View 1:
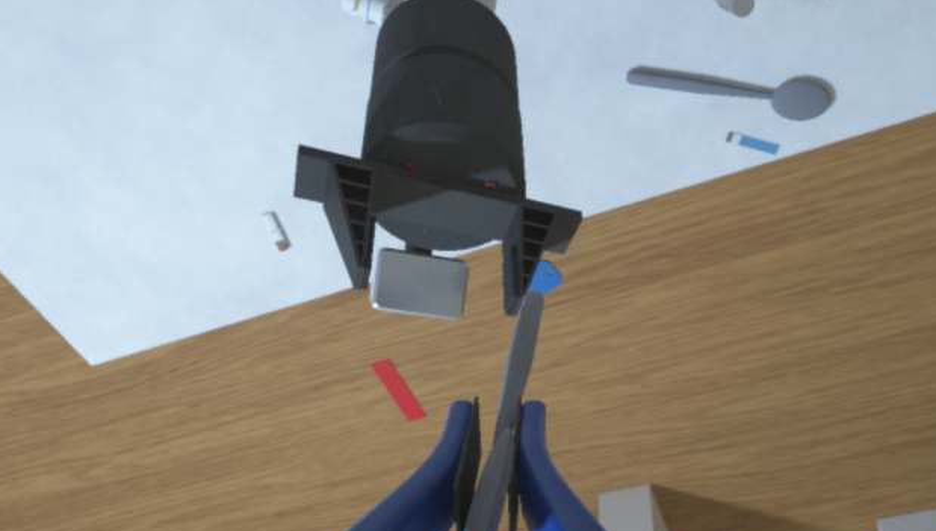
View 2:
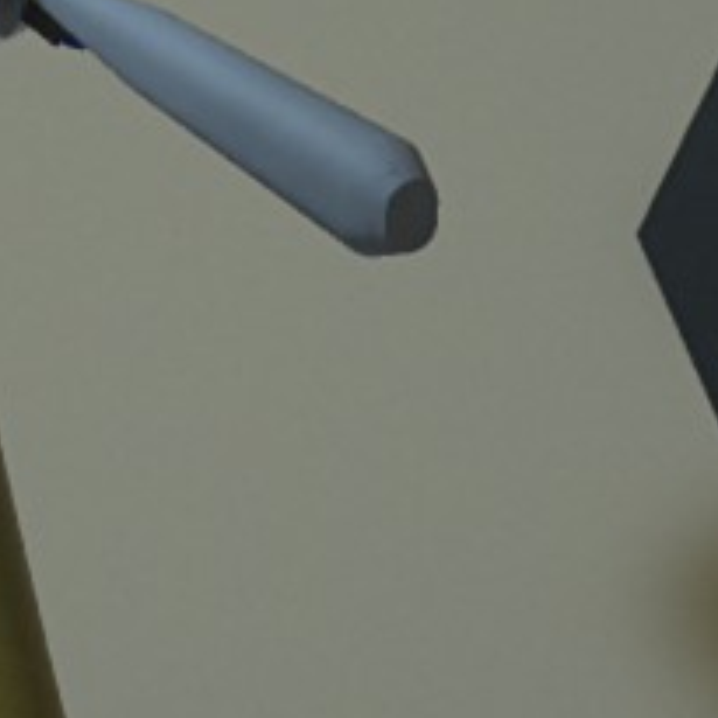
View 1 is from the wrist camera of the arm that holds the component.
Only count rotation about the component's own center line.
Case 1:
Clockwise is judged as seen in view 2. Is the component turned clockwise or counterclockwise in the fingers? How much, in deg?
18° counterclockwise
